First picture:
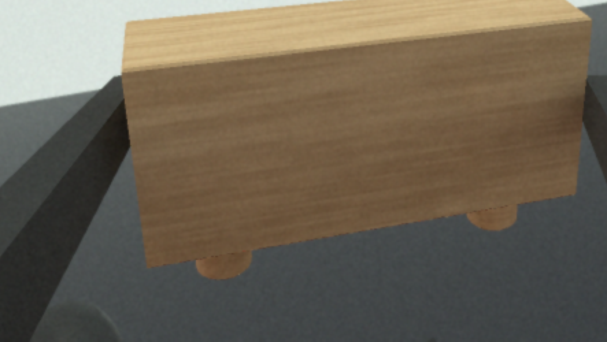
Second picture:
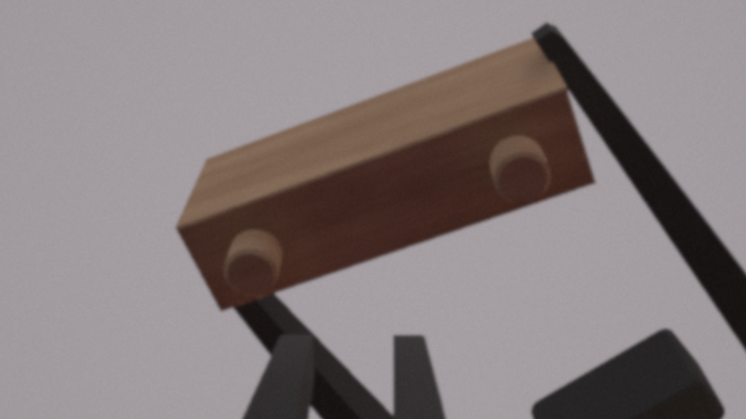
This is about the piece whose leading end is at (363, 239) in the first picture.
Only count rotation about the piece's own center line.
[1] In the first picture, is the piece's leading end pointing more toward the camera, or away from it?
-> Away
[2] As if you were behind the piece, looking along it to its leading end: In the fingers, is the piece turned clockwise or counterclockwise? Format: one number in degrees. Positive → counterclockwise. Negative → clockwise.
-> 16
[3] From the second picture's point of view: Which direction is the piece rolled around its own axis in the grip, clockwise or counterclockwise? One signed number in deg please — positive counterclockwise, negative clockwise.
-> -16
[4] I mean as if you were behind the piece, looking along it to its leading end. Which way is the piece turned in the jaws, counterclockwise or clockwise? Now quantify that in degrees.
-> 16° counterclockwise
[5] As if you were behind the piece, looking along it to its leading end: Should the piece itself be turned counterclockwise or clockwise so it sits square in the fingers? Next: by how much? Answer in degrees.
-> 16° clockwise
